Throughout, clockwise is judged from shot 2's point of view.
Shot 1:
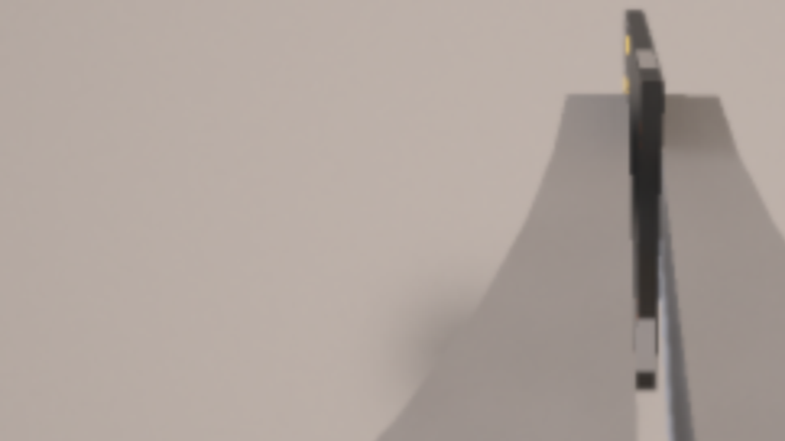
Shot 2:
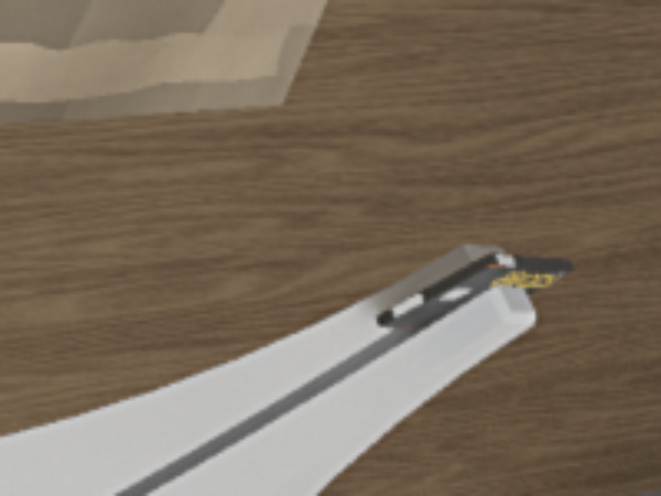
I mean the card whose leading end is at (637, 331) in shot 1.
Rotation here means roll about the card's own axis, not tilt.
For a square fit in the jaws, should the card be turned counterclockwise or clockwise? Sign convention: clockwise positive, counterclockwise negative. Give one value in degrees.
-3.2
